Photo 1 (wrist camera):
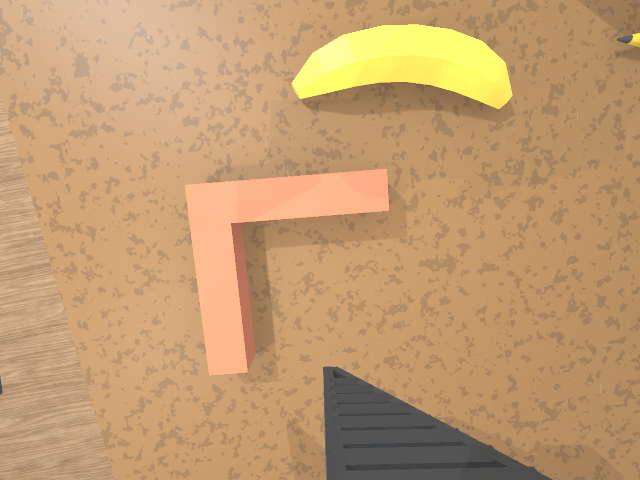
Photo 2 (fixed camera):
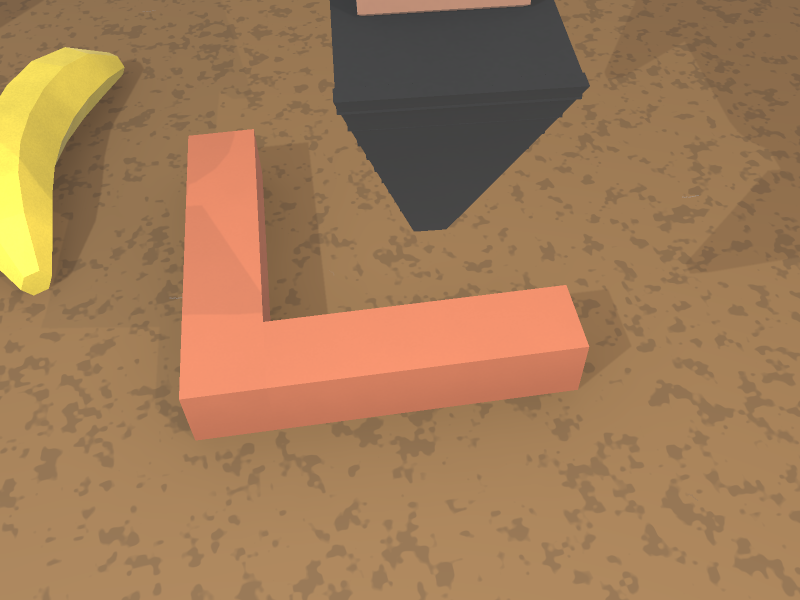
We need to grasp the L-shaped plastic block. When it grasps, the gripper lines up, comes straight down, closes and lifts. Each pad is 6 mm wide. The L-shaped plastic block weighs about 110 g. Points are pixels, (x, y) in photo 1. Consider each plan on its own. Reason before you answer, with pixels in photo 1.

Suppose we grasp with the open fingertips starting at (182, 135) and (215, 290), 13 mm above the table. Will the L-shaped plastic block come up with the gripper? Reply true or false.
Way in: a finger hits the L-shaped plastic block at (215, 293).
Answer: false

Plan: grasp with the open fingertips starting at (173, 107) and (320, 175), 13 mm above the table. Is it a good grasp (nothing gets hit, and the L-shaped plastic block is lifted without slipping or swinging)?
Way in: a finger hits the L-shaped plastic block at (320, 174).
Answer: No
